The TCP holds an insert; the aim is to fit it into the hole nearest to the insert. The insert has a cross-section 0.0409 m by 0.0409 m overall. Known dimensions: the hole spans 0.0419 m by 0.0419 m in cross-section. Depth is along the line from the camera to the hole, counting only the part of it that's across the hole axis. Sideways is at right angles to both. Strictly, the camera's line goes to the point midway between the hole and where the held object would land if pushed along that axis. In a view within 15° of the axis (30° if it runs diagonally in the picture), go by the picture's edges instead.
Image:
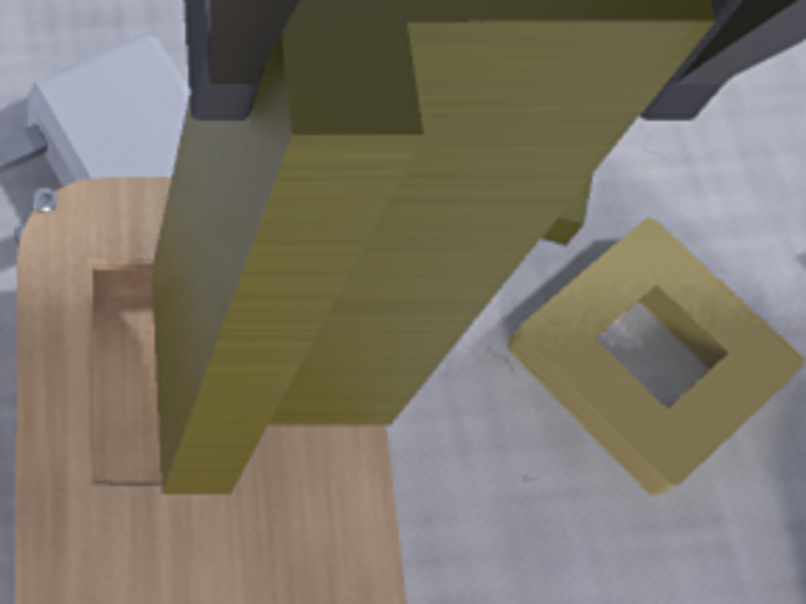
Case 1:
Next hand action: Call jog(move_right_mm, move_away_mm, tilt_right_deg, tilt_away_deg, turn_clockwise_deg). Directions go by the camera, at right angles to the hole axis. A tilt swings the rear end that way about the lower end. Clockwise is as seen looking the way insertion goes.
jog(-11.4, 0.9, 0, 0, 0)
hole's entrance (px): (206, 367)
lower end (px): (270, 378)
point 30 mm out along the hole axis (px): (226, 313)
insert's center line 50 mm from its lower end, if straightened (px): (321, 276)
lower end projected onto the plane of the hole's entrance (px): (261, 397)
